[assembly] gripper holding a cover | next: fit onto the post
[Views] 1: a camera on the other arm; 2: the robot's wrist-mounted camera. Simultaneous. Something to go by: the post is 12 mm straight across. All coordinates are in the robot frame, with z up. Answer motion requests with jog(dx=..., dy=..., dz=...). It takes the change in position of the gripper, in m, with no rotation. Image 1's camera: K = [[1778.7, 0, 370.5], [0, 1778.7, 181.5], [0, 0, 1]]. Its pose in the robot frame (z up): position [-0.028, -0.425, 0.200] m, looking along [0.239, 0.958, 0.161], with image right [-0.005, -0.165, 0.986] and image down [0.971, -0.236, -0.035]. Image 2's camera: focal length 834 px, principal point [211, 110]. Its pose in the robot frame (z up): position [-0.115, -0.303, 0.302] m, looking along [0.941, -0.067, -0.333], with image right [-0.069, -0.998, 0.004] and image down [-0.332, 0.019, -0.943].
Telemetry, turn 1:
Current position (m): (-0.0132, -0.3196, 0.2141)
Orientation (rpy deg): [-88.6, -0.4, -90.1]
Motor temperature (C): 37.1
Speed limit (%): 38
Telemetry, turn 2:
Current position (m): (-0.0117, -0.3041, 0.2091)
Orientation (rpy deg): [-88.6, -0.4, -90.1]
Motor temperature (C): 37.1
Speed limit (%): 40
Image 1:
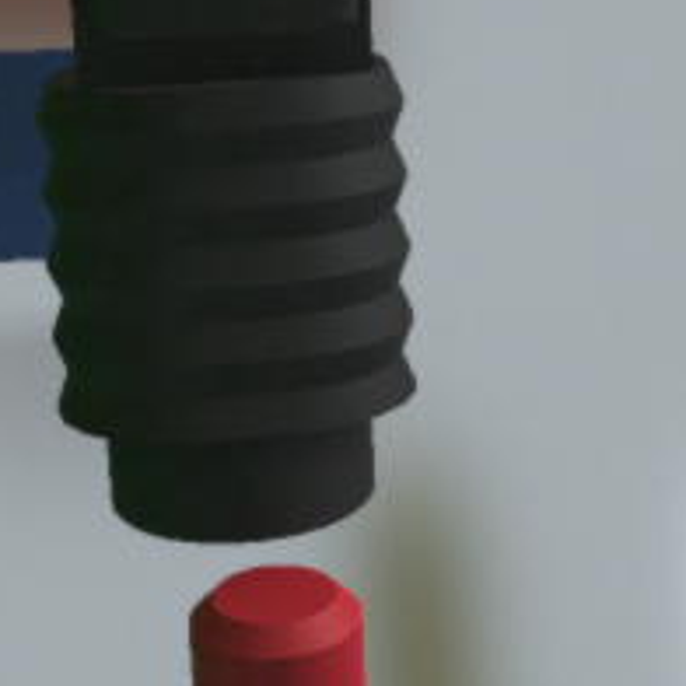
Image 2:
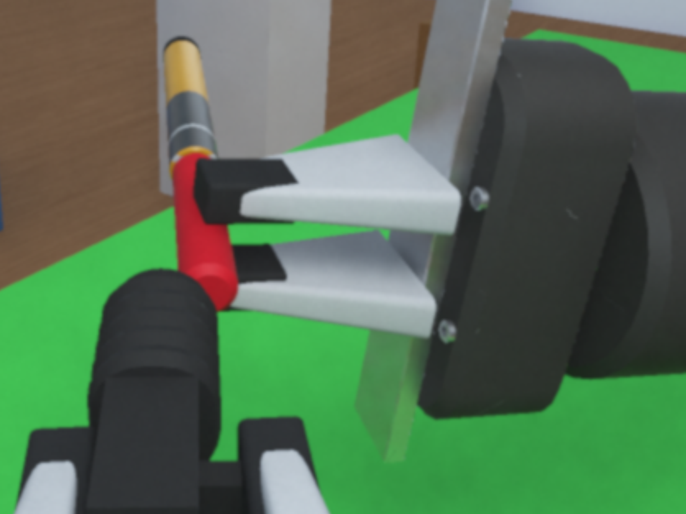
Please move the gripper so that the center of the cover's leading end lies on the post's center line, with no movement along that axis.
jog(dx=0.0000, dy=-0.0095, dz=0.0010)
